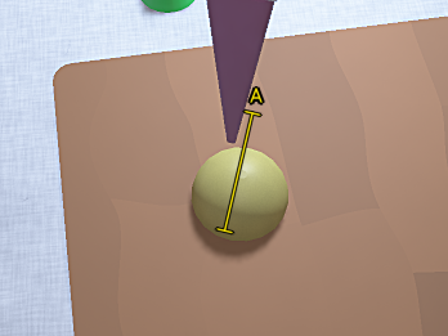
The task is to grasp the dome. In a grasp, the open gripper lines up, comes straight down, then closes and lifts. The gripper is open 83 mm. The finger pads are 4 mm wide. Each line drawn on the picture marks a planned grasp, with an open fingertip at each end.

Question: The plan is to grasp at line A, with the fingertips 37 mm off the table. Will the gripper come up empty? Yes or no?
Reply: Yes
